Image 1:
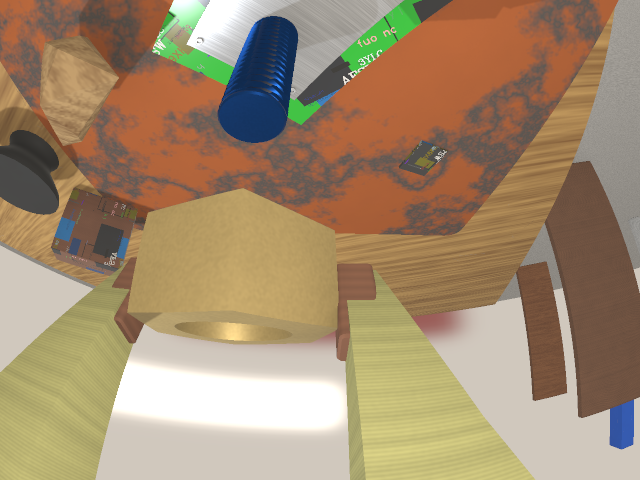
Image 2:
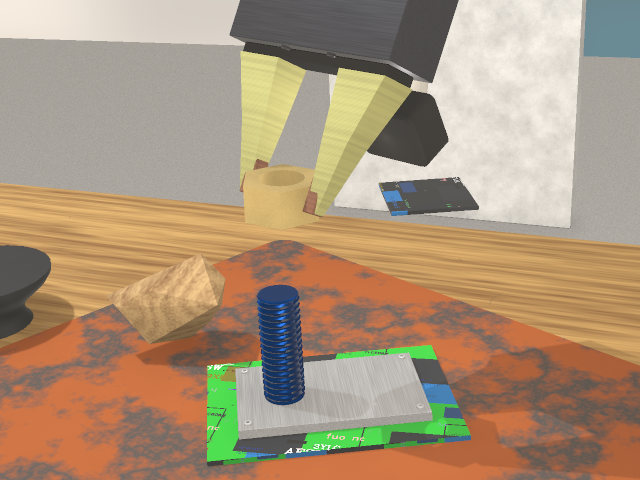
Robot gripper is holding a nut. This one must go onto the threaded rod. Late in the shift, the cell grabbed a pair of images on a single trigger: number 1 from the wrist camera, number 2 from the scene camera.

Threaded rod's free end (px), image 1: (251, 120)
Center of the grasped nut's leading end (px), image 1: (239, 243)
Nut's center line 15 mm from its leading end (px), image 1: (234, 308)
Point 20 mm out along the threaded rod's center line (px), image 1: (241, 166)
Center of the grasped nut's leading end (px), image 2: (282, 214)
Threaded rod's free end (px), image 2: (277, 293)
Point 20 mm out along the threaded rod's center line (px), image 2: (275, 259)
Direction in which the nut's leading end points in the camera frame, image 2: [0.02, 0.92, 0.40]
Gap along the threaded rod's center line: 46.2 mm
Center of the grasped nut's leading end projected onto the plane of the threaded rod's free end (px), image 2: (287, 292)
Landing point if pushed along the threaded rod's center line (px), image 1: (262, 111)
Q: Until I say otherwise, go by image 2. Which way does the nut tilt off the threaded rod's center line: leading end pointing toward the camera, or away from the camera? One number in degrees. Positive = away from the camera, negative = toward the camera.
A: 1
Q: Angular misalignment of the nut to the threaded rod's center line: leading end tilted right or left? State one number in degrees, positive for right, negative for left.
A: -1
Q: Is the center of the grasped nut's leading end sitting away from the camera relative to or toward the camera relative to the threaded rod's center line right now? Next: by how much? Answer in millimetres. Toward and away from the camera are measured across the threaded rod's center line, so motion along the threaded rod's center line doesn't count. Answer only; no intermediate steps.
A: Toward, 0.8 mm
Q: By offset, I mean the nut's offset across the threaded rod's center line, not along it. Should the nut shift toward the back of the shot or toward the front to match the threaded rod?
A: Toward the back
